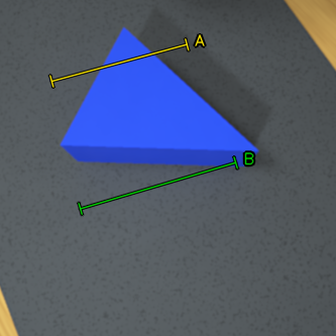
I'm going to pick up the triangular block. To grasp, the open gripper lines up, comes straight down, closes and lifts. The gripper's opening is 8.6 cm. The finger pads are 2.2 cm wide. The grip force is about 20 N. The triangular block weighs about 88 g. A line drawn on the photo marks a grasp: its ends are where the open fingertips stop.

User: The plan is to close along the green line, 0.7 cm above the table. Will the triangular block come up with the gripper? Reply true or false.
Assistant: false
